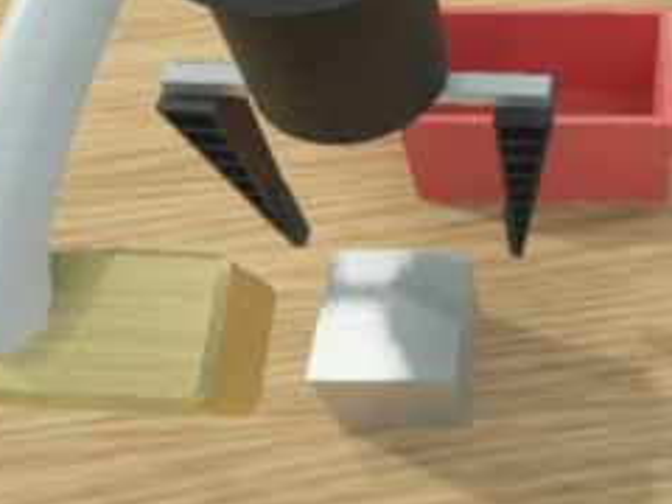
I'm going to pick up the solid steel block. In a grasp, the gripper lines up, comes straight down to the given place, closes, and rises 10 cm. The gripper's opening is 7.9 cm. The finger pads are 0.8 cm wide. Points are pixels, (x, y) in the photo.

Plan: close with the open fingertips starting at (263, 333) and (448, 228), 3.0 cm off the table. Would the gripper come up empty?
Yes
